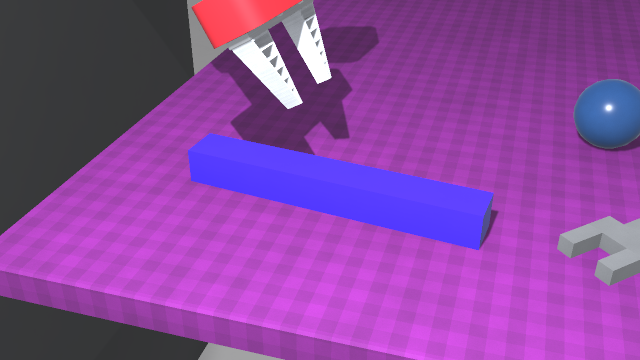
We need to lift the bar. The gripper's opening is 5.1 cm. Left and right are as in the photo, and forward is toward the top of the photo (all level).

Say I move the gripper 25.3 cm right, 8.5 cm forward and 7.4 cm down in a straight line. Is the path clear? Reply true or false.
false
